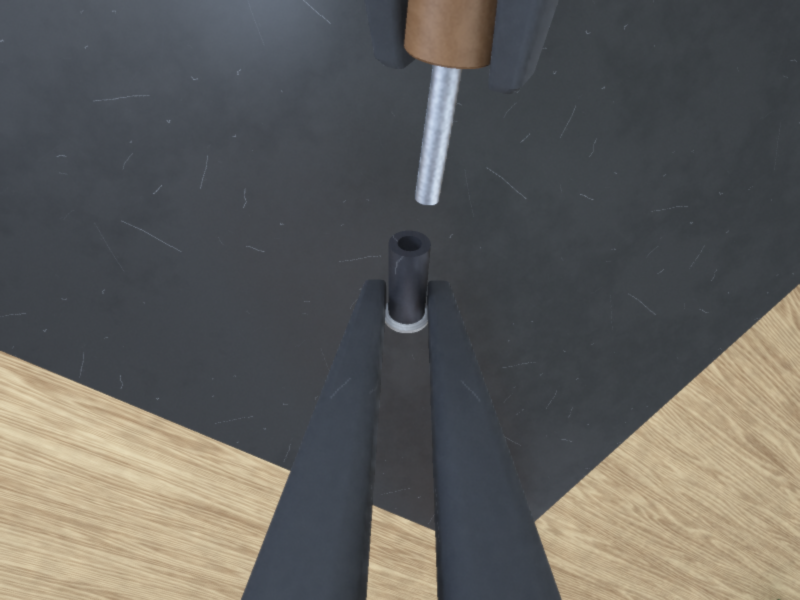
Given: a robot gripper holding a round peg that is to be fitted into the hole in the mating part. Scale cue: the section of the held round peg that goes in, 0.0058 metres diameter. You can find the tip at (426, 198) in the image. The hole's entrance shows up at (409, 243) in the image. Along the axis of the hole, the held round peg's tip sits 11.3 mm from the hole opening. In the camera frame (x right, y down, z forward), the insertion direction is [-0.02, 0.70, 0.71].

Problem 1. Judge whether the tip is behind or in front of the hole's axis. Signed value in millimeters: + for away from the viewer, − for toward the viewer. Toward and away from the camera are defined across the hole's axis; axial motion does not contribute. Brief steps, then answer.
Tip at (426, 198), hole at (409, 243)
Gap along the axis ≈ 11.3 mm
Pushed straight in, it lands at (424, 236)
Its miss has a component of 8.1 px away from the viewer
Scale that way ≈ 2.47 px/mm
Offset = 8.1 / 2.47 = 3.3 mm
So: 3.3
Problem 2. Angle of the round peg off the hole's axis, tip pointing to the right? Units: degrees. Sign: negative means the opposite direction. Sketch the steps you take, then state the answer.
Tip at (426, 198)
30 mm back along its center line: (447, 64)
If it were straight, that would be at (436, 65)
The difference has a component of 11.3 px to the right
At about 5.19 px/mm, that's 11.3 / 5.19 = 2.2 mm
Its back end leans asin(2.2 / 30) = 4° that way, so its tip points to the left
So: -4
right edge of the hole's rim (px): (421, 244)
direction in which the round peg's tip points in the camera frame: [-0.10, 0.71, 0.69]
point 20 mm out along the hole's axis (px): (413, 171)
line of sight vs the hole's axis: 51 degrees
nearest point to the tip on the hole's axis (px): (411, 205)
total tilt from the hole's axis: 5 degrees
